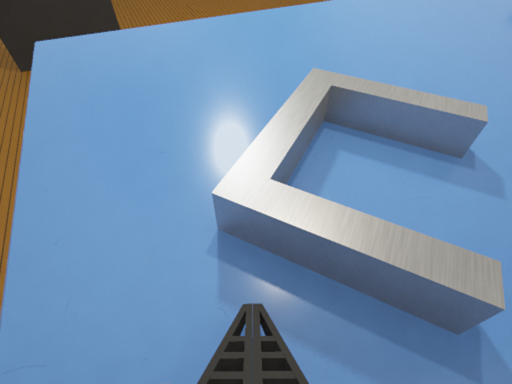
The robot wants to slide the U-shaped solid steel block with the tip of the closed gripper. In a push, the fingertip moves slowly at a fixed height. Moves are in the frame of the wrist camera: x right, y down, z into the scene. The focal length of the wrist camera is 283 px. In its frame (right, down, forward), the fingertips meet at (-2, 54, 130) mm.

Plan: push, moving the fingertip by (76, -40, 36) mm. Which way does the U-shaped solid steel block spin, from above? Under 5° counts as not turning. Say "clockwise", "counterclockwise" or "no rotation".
counterclockwise

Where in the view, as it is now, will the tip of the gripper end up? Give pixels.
(381, 216)

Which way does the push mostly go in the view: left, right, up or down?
right
